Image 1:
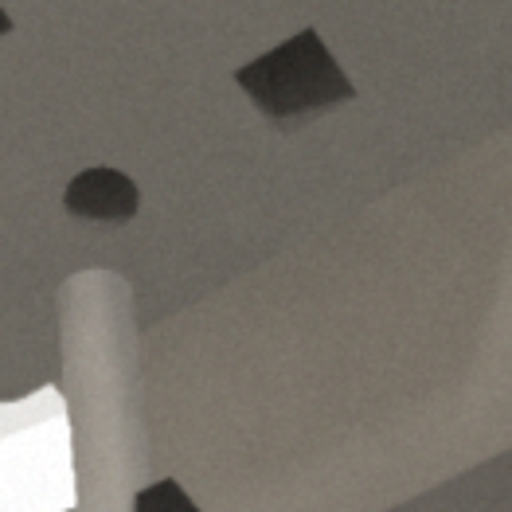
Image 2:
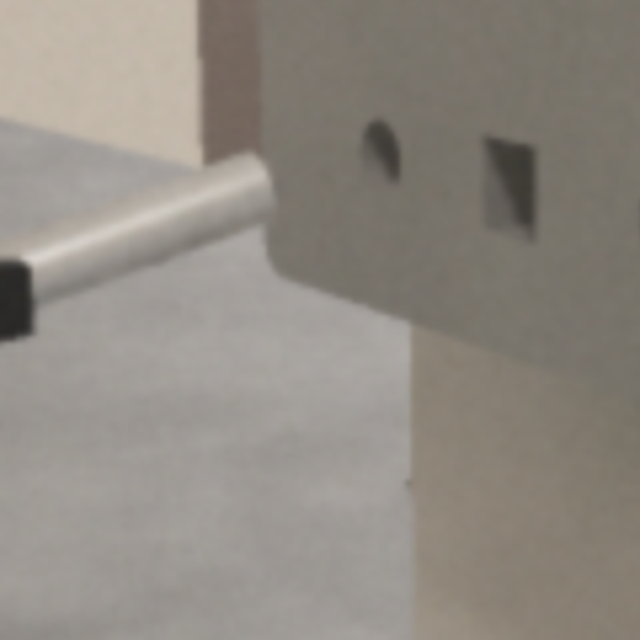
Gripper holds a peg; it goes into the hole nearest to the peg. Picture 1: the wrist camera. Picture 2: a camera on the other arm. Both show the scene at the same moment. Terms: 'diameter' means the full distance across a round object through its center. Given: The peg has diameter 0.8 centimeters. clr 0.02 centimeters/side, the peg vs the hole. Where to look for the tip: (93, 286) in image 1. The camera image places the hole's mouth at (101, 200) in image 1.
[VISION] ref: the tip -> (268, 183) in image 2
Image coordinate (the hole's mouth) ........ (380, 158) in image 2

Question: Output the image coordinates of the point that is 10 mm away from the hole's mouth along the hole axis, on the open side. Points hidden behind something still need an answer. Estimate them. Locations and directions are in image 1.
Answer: (101, 248)
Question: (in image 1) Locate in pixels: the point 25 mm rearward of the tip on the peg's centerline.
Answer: (114, 482)
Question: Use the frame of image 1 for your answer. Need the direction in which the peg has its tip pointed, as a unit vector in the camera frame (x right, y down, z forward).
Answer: [-0.10, -0.74, 0.67]
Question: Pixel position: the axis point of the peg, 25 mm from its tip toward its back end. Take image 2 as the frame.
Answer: (55, 262)
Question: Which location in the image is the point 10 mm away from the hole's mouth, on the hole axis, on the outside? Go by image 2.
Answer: (300, 166)
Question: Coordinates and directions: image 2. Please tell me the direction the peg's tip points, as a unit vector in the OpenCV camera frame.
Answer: [0.85, -0.35, 0.39]
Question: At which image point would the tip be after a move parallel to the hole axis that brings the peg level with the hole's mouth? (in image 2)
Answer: (369, 172)
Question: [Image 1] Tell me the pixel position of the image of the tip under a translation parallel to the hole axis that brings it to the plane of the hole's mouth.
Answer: (93, 223)
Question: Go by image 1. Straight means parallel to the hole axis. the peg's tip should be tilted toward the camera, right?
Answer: no
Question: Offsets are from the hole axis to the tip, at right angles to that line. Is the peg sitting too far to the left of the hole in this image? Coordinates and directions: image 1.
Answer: Yes
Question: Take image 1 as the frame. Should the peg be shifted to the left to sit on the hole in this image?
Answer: No
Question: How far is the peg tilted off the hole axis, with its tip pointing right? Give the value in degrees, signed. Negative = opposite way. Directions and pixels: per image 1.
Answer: -4
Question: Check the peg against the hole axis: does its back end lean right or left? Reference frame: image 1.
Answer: right
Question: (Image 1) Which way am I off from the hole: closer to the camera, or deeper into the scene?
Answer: Deeper into the scene.
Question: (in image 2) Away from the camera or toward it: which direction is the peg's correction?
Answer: Toward the camera.
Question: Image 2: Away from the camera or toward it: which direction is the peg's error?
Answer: Away from the camera.
